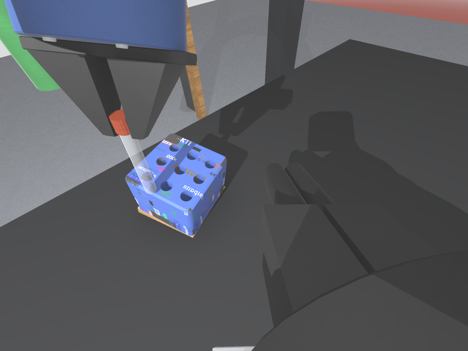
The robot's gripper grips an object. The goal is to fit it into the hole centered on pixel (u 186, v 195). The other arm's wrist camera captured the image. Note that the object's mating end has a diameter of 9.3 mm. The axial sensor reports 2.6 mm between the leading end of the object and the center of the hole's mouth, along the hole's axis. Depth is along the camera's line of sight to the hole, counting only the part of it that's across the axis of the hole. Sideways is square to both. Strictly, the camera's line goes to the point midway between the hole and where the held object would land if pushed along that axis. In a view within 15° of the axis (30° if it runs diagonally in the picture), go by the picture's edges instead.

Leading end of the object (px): x=151, y=190
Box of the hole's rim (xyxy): [180, 190, 192, 201]
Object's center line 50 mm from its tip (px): x=133, y=147
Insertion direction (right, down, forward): [-0.10, 0.59, 0.80]
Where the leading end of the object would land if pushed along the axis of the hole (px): x=151, y=191
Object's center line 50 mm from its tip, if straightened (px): x=136, y=150
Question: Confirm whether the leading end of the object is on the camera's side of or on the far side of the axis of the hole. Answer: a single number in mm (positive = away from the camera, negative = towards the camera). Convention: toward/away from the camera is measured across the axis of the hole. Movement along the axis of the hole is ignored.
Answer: 13
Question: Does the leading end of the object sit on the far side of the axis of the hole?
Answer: Yes
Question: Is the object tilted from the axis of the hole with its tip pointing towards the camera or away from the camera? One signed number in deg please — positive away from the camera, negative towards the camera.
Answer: -5
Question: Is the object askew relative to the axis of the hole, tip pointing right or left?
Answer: Right
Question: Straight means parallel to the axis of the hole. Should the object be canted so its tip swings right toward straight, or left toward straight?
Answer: Left
